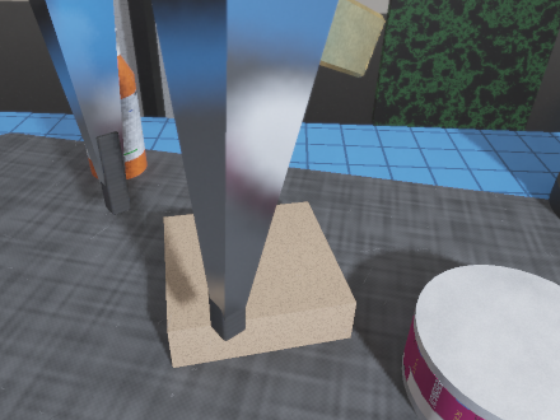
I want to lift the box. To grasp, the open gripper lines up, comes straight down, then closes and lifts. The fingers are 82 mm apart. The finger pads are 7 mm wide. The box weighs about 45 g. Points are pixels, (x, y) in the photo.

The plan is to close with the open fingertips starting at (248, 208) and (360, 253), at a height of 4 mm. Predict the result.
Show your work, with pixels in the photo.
Way in: clear.
The fingers overlap it by 21 mm from their tips.
They meet a corner or a slope.
That's too steep for friction to hold.
Answer: It slips out as the fingers close.
